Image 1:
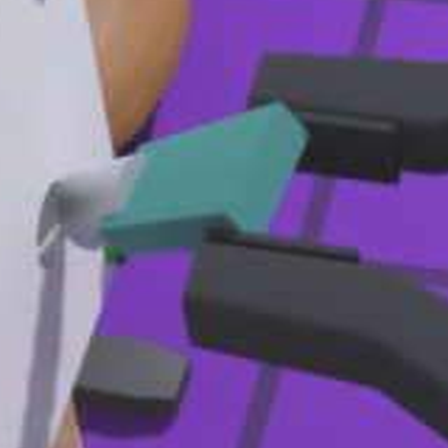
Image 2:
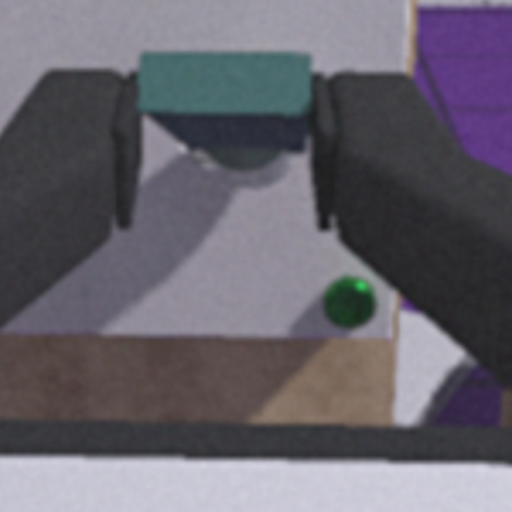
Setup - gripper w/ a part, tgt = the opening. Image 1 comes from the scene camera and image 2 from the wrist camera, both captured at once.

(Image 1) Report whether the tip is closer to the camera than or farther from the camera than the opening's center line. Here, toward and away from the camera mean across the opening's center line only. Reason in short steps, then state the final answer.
Image 1: tip at (85, 208), opening at (51, 224)
Image 2: tip at (254, 147), opening at (219, 127)
Let g be the gap along the axis, d the offset away from image 1's camera, and s the offset downward in image 1
s ≈ -2.5 mm
In image 1 it looks 3.7 mm out along the axis: 0.96 g + 0.28 d = 3.7
In image 2 it looks 2.2 mm out along the axis: 0.35 g + 0.74 d + 0.58 s = 2.2
Solving: g = 2.8 mm, d = 3.6 mm
Answer: farther
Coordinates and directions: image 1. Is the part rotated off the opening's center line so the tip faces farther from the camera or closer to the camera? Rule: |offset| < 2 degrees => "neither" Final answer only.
farther
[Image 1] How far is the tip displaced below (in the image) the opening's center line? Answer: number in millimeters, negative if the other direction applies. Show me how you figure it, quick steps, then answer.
Tip at (85, 208), opening at (51, 224)
Gap along the axis ≈ 2.8 mm
Pushed straight in, it lands at (62, 205)
Its miss has a component of 20.9 px up in the image
Scale that way ≈ 8.47 px/mm
Offset = 20.9 / 8.47 = 2.5 mm
Answer: -2.5
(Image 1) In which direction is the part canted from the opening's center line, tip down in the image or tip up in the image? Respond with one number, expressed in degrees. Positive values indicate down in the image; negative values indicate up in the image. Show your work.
Tip at (85, 208)
20 mm back along its center line: (205, 185)
If it were straight, that would be at (247, 232)
The difference has a component of 39.9 px up in the image
At about 8.65 px/mm, that's 39.9 / 8.65 = 4.6 mm
Its rear end leans asin(4.6 / 20) = 13° that way, so its tip points down in the image
Answer: 13
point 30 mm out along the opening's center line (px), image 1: (297, 261)
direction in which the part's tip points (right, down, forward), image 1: [-0.72, 0.18, 0.67]
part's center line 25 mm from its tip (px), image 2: (229, 94)
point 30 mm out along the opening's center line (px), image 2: (216, 233)
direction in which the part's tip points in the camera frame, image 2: [0.15, 0.22, 0.97]
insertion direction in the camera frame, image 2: [0.03, -0.35, 0.93]
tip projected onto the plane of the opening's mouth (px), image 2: (254, 138)
